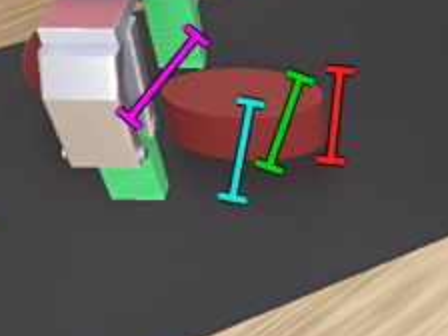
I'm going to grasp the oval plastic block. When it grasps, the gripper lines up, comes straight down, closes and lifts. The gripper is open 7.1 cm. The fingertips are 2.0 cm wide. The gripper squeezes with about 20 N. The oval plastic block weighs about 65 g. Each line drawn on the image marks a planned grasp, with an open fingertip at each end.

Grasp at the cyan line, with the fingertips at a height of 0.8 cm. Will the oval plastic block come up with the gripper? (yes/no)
no
